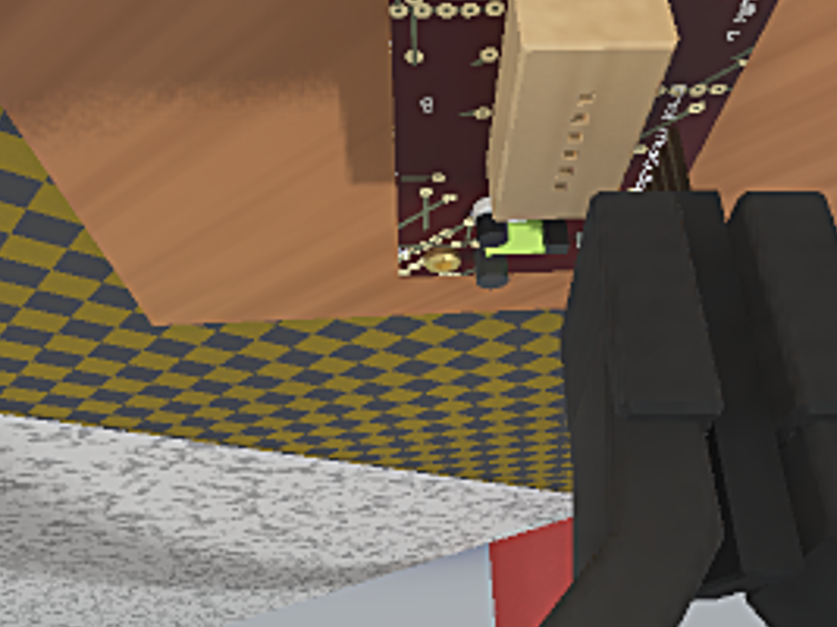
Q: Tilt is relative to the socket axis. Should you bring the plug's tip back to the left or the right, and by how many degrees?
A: The left, 2°

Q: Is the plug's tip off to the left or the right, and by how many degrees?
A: The right, 2°

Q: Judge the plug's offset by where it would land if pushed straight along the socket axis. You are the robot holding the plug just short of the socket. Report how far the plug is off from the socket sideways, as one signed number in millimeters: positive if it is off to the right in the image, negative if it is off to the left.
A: +6.0 mm

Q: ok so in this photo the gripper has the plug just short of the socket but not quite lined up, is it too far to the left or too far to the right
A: too far to the right

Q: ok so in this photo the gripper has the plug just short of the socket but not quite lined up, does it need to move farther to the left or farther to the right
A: farther to the left
